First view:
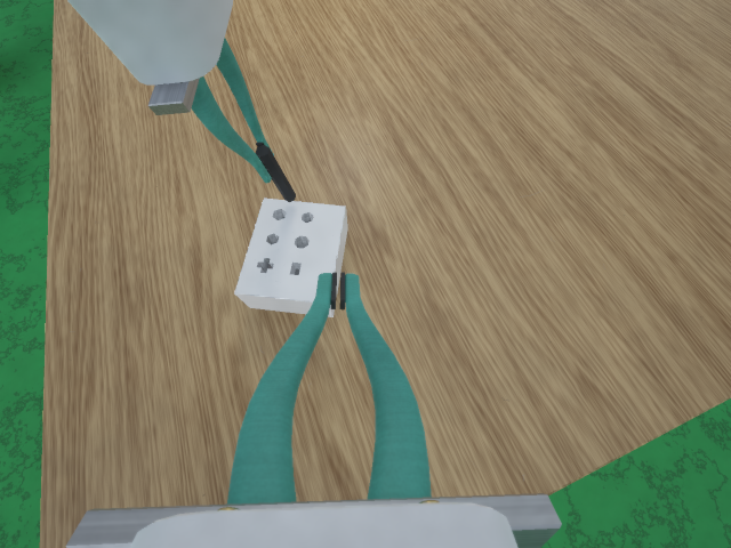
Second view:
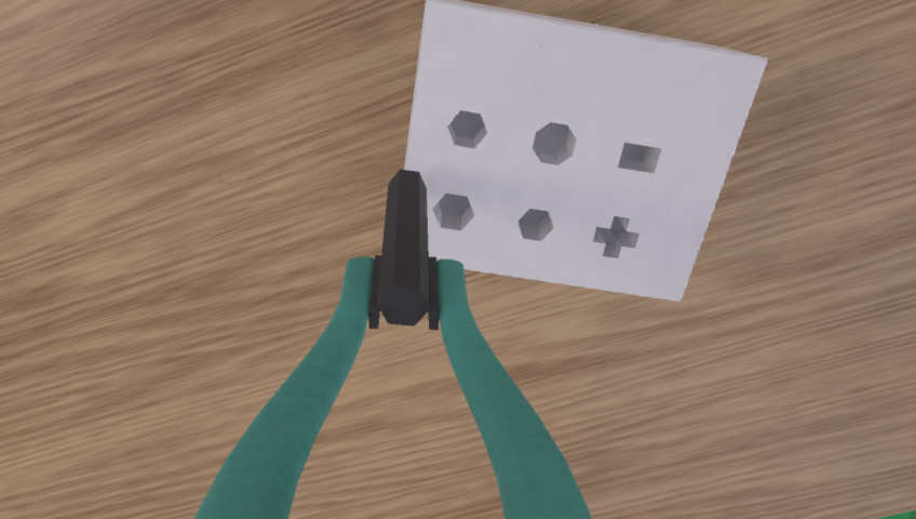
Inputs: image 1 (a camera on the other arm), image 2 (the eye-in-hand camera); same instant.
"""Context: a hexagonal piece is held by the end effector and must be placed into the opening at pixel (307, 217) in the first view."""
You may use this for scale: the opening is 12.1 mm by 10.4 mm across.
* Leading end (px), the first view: (290, 197)
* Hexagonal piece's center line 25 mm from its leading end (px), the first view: (280, 180)
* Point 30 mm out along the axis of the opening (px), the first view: (301, 196)
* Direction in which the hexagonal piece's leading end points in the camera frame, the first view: [0.12, 0.33, 0.94]
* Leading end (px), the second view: (407, 185)
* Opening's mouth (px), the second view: (467, 129)
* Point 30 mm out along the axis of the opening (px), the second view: (468, 156)
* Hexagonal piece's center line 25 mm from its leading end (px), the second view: (406, 226)
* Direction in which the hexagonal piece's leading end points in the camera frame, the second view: [-0.06, -0.53, 0.85]
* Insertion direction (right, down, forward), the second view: [0.01, -0.42, 0.91]
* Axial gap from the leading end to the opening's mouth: 7.4 mm
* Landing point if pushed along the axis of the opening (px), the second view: (409, 178)
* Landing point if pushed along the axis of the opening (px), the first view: (292, 202)
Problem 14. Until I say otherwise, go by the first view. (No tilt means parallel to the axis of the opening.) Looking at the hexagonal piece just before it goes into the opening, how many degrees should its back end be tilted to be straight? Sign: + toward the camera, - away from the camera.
-2°
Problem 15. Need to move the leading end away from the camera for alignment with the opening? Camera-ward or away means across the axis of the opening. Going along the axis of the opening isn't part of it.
No
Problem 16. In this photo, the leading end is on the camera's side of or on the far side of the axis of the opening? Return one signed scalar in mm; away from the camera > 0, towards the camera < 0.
+21.3
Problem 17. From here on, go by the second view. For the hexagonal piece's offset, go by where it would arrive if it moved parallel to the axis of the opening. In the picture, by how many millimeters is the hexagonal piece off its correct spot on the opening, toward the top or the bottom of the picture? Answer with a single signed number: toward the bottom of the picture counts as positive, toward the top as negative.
+15.0 mm
